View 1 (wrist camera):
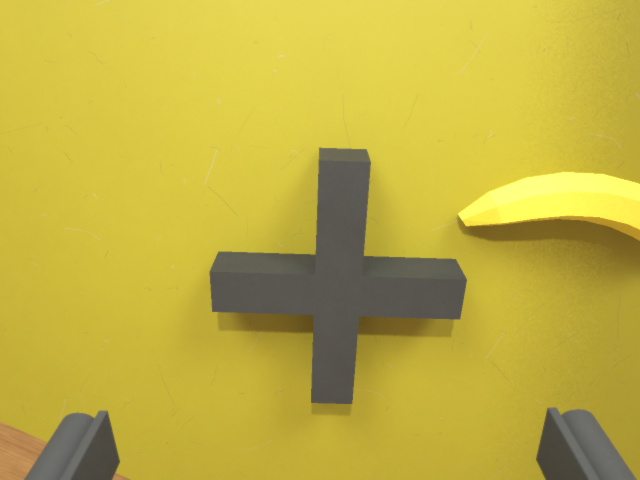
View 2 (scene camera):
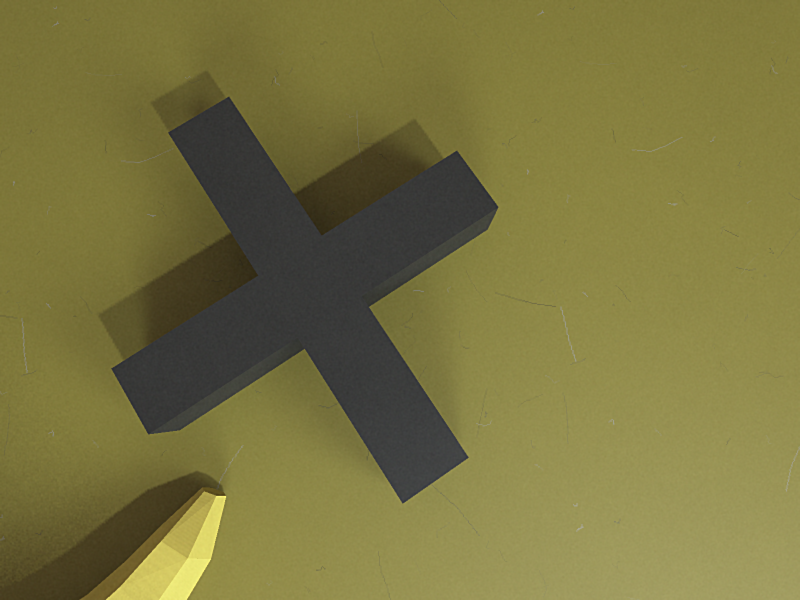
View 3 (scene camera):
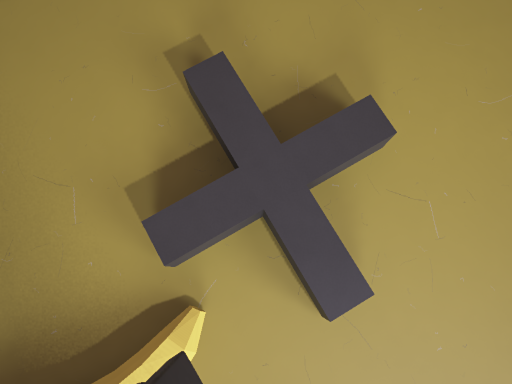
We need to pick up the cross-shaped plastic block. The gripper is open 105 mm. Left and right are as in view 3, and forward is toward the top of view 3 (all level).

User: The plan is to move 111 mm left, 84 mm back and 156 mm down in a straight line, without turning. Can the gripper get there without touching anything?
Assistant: Yes.
